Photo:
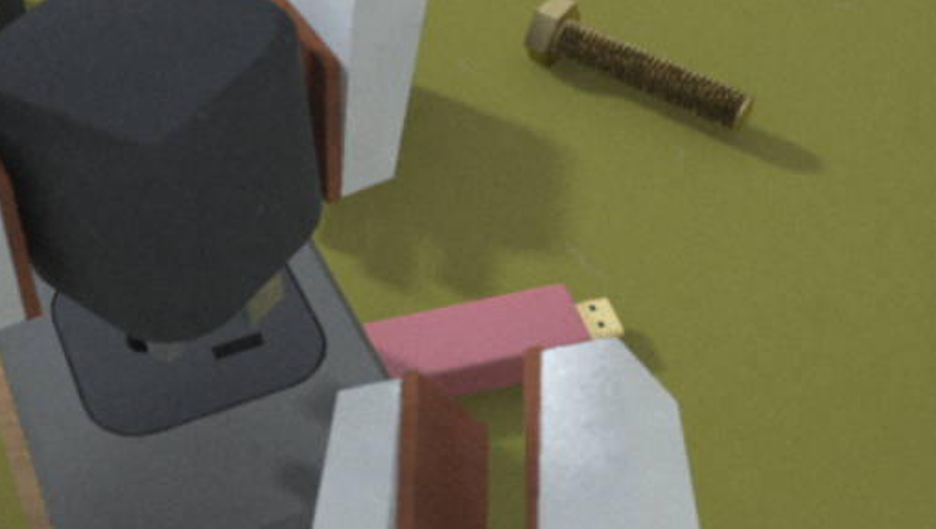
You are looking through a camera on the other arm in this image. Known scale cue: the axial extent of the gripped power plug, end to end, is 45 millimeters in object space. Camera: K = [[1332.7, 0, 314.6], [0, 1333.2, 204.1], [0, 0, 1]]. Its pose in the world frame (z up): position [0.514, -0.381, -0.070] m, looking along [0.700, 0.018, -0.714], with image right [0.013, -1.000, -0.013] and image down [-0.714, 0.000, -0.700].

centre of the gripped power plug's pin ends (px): [199, 315]
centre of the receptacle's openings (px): [186, 323]
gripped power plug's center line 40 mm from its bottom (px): [136, 80]
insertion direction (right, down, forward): [0.01, 0.70, 0.71]
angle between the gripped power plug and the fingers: 5.5 deg
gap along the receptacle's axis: 11.8 mm
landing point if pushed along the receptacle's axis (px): [206, 373]
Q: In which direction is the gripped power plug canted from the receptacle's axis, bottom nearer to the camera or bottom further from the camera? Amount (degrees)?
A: further, 1.2 deg
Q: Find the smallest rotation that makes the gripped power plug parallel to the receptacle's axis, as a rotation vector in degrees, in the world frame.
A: [5, 2, 0]
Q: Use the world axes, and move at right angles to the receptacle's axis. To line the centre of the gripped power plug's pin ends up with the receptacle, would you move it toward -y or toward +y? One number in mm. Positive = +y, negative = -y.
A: 3.3
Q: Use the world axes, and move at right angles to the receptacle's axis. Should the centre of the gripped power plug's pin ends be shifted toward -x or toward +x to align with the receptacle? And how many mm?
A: +x, 8.4 mm
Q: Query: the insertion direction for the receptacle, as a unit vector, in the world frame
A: [0.00, 0.00, -1.00]
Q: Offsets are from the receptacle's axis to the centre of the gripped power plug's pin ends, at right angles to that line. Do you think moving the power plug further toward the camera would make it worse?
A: Yes
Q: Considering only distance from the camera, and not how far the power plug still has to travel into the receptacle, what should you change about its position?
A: Move it farther from the camera
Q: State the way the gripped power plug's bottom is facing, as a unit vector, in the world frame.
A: [0.04, -0.09, -1.00]
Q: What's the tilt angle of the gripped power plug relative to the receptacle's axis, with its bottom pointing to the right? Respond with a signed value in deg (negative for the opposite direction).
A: 5.3
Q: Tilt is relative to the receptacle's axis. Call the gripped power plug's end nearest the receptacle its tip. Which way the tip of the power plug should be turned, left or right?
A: It should be turned to the left.
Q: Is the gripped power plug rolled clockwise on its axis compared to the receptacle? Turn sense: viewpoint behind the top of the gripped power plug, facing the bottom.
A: no
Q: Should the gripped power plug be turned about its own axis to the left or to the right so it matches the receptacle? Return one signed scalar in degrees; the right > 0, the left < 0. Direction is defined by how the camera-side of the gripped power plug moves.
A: -29.2
